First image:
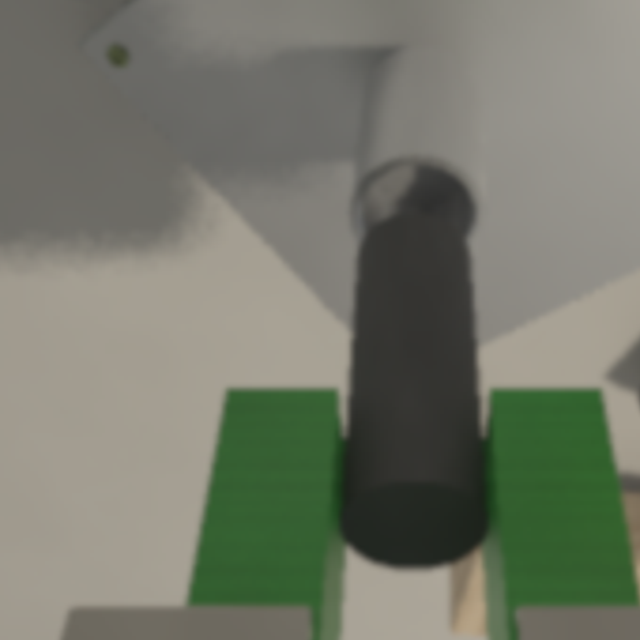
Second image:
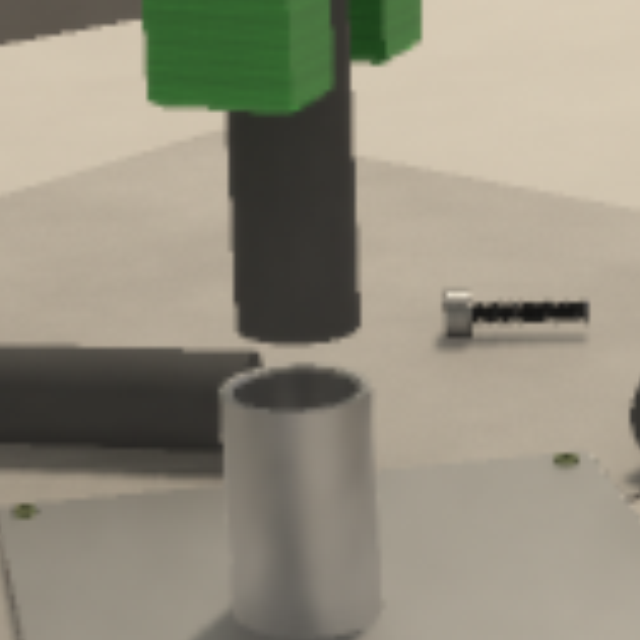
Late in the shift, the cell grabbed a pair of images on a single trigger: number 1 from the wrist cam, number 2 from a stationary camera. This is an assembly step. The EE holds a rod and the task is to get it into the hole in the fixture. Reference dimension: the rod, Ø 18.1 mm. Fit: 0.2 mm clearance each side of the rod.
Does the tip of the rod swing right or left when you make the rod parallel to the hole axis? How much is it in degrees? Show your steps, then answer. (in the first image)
Tip at (414, 262)
50 mm back along its center line: (414, 513)
If it were straight, that would be at (405, 513)
The difference has a component of 8.4 px right
At about 8.18 px/mm, that's 8.4 / 8.18 = 1.0 mm
Its rear end leans asin(1.0 / 50) = 1° that way, so its tip points left
=> Right, 1 deg
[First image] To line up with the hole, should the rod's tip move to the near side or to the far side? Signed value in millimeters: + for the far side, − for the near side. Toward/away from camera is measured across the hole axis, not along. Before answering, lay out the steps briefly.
The first image: tip at (414, 262), hole at (417, 218)
The second image: tip at (298, 326), hole at (295, 387)
Let g be the gap along the axis, d the offset away from the first image's camera, and s the offset to the right in the first image
s ≈ -0.4 mm
In the first image it looks 6.6 mm out along the axis: 0.56 g + 0.83 d = 6.6
In the second image it looks 9.1 mm out along the axis: 0.94 g - 0.15 d + 0.29 s = 9.1
Solving: g = 10.0 mm, d = 1.2 mm
=> -1.2
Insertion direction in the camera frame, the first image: [0.02, -0.77, 0.63]
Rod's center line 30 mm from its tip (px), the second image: (289, 131)
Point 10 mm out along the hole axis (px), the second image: (291, 324)
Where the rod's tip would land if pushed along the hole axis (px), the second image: (301, 389)
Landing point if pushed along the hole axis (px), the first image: (415, 224)
